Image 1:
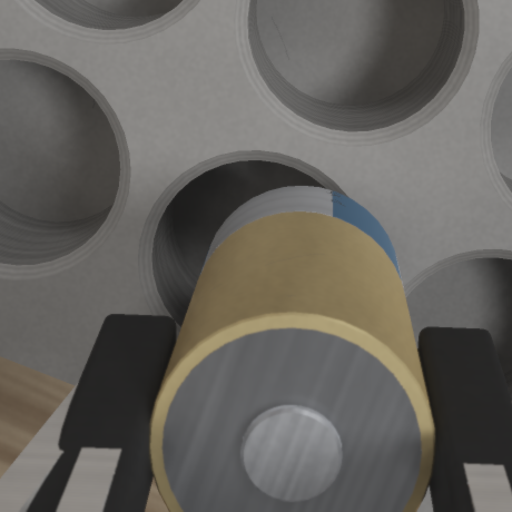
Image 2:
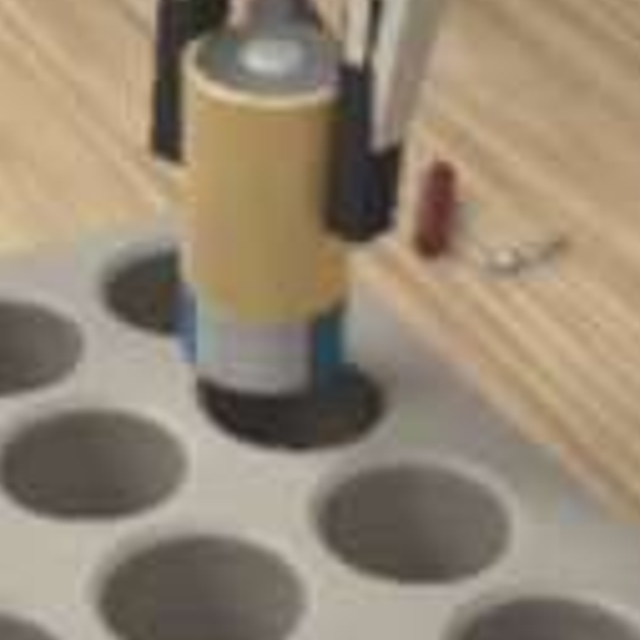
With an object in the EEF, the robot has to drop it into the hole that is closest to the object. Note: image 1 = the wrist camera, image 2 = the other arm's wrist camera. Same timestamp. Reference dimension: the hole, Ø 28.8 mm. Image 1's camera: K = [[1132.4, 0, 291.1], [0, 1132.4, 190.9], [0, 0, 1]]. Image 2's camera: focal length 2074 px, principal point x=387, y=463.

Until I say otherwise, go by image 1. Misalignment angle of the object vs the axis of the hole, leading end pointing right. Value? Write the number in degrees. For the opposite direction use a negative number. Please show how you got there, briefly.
Leading end at x=301, y=280
50 mm back along its center line: x=291, y=450
If it were straight, that would be at x=296, y=447
The difference has a component of 4.3 px left
At about 11.1 px/mm, that's 4.3 / 11.1 = 0.4 mm
Its back end leans asin(0.4 / 50) = 0° that way
Answer: 0
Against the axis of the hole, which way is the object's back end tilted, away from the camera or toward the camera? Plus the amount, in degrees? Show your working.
Leading end at x=301, y=280
50 mm back along its center line: x=291, y=450
If it were straight, that would be at x=296, y=447
The difference has a component of 3.8 px away from the camera
At about 10.26 px/mm, that's 3.8 / 10.26 = 0.4 mm
Its back end leans asin(0.4 / 50) = 0° that way
Answer: 0 deg
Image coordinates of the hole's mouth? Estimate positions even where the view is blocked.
x=254, y=264
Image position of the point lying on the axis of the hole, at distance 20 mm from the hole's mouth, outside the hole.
x=245, y=312
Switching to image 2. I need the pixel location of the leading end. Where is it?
x=264, y=347
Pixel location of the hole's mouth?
x=295, y=391
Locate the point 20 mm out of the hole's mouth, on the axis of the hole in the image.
x=298, y=285
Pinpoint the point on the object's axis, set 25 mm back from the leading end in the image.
x=268, y=210
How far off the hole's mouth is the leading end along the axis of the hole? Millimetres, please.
5.4 mm
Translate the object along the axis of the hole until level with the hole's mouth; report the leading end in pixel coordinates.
x=263, y=375
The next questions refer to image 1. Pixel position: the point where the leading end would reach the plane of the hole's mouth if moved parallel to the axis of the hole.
x=302, y=268
